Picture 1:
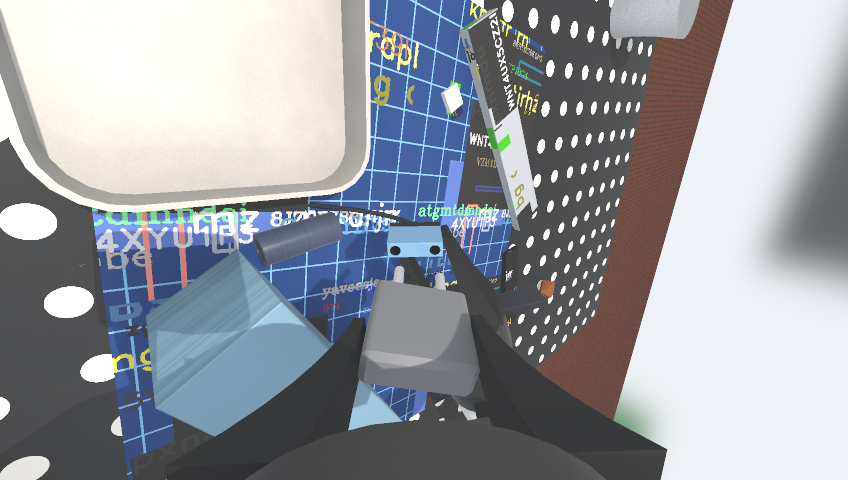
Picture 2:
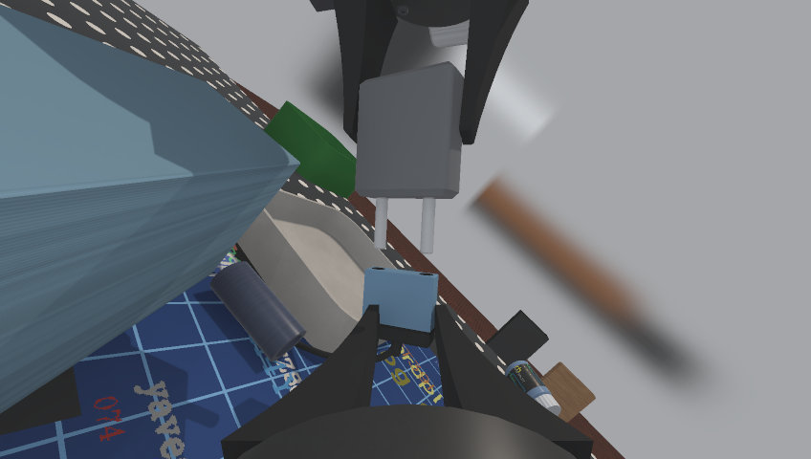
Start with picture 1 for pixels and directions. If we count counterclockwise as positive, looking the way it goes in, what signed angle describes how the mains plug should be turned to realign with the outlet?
12°
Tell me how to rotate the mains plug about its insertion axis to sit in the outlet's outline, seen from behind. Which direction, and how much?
Counterclockwise, 12 degrees
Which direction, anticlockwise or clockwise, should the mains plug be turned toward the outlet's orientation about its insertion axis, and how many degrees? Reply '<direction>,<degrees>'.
anticlockwise,12
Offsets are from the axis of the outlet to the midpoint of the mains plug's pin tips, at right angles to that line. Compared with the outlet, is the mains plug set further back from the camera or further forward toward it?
Further back
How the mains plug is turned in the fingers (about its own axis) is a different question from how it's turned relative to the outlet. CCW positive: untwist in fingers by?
+12°
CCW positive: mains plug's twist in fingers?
-12°
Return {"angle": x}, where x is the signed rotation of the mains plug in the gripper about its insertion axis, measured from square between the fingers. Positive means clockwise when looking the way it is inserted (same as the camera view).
{"angle": 12}
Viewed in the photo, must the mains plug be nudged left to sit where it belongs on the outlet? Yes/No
Yes
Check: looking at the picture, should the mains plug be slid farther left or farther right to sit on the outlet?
Farther left
